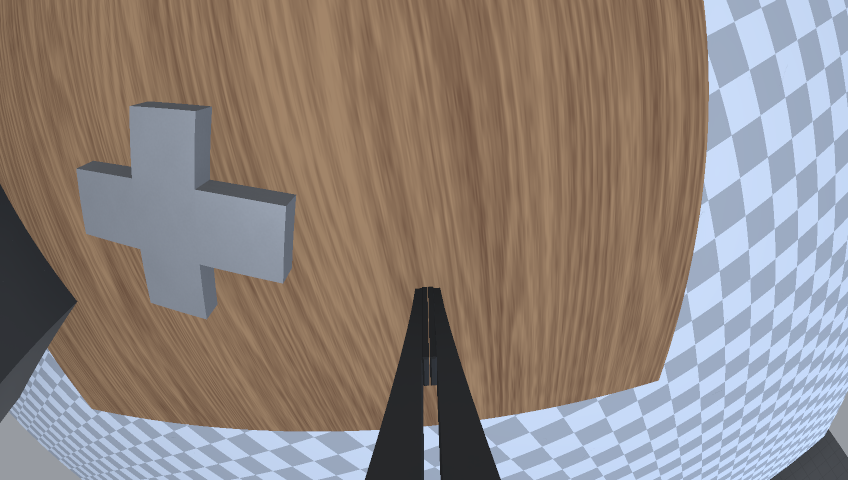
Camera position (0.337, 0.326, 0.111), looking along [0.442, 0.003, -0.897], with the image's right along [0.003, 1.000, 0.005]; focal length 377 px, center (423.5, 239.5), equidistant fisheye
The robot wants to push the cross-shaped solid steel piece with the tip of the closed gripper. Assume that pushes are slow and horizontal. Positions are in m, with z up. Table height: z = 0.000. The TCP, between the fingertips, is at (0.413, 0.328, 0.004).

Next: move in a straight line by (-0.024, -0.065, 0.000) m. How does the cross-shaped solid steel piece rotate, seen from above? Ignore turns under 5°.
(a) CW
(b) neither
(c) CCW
b

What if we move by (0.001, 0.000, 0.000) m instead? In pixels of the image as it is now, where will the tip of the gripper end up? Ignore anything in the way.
(428, 302)

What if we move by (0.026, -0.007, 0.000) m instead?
(410, 354)
